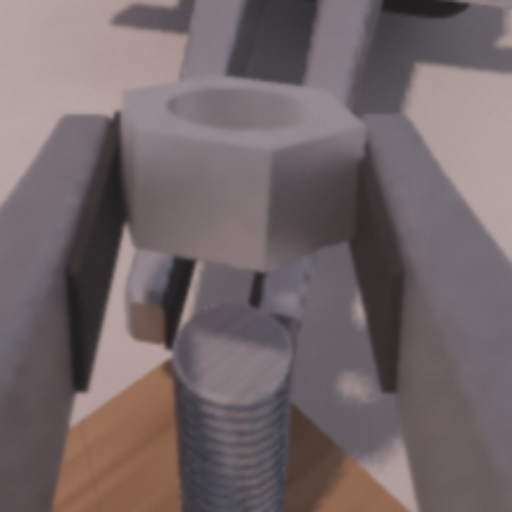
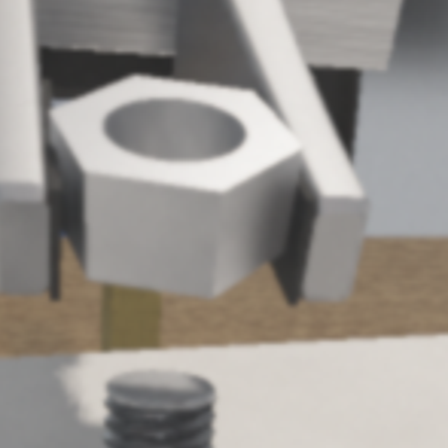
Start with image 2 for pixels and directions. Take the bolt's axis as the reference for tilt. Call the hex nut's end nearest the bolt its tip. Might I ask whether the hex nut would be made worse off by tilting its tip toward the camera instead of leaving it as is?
No
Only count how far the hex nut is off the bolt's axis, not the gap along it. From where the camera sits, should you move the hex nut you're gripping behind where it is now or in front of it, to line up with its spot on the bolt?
Behind
